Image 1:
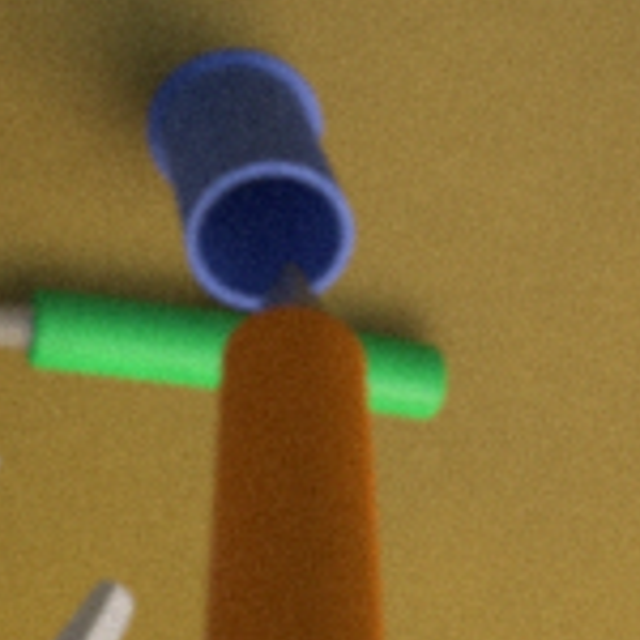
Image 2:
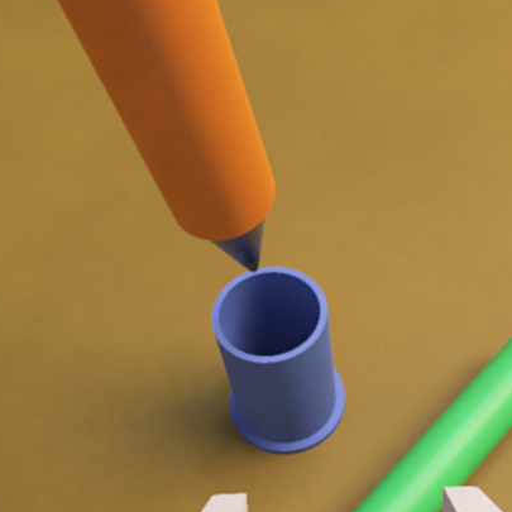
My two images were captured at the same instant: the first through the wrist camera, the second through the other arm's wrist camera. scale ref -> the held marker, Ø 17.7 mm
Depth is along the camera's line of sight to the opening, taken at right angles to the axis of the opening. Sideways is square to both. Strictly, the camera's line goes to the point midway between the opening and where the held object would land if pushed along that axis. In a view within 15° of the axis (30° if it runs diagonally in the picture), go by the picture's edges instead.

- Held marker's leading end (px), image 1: (291, 267)
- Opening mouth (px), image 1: (270, 238)
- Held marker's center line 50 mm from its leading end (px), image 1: (294, 499)
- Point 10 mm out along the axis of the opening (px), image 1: (281, 273)
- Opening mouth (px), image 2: (269, 312)
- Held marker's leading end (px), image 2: (253, 268)
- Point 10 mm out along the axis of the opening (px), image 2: (263, 283)
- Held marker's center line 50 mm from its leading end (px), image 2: (177, 88)
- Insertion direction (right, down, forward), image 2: [0.08, 0.55, 0.83]
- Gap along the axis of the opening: 1.2 cm
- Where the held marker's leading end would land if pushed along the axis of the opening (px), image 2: (261, 305)
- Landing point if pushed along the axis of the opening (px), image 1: (276, 223)
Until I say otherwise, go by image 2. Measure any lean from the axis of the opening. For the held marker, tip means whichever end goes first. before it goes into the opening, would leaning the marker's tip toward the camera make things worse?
no
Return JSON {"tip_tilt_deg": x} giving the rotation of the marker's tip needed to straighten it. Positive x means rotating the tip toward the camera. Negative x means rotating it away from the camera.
{"tip_tilt_deg": 6.4}
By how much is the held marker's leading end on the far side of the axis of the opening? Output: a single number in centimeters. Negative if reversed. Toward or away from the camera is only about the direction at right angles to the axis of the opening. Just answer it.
+0.2
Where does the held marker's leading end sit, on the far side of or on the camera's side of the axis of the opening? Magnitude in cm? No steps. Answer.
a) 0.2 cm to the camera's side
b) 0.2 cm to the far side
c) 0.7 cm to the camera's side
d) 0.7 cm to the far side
b
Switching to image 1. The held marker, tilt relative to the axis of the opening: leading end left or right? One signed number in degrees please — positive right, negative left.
+8.3
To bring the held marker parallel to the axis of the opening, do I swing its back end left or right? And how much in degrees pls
Right, 8.3°
